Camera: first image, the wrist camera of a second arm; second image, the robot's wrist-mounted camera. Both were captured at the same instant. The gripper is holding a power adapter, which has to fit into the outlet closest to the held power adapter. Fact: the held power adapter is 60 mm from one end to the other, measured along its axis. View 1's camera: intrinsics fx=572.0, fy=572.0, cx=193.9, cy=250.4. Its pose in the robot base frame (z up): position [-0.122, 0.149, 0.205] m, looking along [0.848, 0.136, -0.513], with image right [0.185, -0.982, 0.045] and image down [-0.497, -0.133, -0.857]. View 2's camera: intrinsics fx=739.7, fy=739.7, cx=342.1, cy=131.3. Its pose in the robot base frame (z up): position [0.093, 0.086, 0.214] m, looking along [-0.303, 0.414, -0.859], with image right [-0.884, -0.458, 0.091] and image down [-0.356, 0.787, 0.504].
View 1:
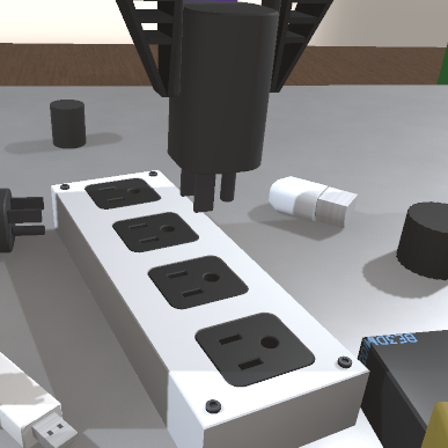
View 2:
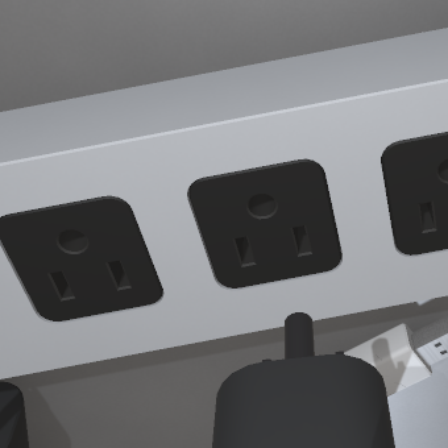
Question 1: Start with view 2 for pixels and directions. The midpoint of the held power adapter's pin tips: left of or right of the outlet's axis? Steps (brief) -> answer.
Leading end at (301, 345), outlet at (268, 228)
Gap along the axis ≈ 35.0 mm
Pushed straight in, it lands at (294, 222)
Its miss has a component of 26.9 px right
Scale that way ≈ 4.69 px/mm
Offset = 26.9 / 4.69 = 5.7 mm
=> right

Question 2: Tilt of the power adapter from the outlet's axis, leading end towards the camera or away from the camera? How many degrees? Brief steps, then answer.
Leading end at (301, 345)
20 mm back along its center line: (305, 444)
If it were straight, that would be at (307, 445)
The difference has a component of 1.2 px towards the camera
At about 4.33 px/mm, that's 1.2 / 4.33 = 0.3 mm
Its back end leans asin(0.3 / 20) = 1° that way, so its leading end points away from the camera
=> away, 1°

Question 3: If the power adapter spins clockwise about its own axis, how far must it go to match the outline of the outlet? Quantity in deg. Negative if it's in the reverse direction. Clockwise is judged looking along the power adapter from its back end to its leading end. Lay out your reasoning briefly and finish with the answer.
Across its leading end, its midline runs from (261, 350) to (342, 341)
Matched to the outlet, that would run from (261, 352) to (342, 338)
So it's rolled about 5° clockwise
=> -5

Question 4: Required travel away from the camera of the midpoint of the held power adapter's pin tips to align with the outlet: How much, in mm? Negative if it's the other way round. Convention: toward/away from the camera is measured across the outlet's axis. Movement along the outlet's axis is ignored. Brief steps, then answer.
View 2: leading end at (301, 345), outlet at (268, 228)
View 1: leading end at (210, 201), outlet at (197, 280)
Let g be the gap along the axis, d the offset away from view 2's camera, and s the offset to the right in view 2
s ≈ 5.7 mm
In view 2 it looks 20.3 mm out along the axis: 0.61 g + 0.79 d - 0.02 s = 20.3
In view 1 it looks 26.3 mm out along the axis: 0.83 g - 0.17 d - 0.53 s = 26.3
Solving: g = 35.1 mm, d = -1.2 mm
=> 1.2

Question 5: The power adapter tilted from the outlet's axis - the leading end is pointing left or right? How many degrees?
right, 1°
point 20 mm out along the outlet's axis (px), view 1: (199, 233)
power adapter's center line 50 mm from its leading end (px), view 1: (222, 44)
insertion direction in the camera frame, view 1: [-0.05, 0.86, 0.51]
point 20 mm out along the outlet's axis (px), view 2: (268, 292)
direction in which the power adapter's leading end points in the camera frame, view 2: [-0.08, -0.49, 0.87]
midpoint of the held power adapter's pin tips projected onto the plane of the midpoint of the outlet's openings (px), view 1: (204, 288)

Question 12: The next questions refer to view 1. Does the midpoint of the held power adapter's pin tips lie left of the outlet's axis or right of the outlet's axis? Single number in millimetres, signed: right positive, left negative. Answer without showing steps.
3.0

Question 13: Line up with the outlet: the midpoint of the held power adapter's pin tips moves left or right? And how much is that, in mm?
left, 3.0 mm
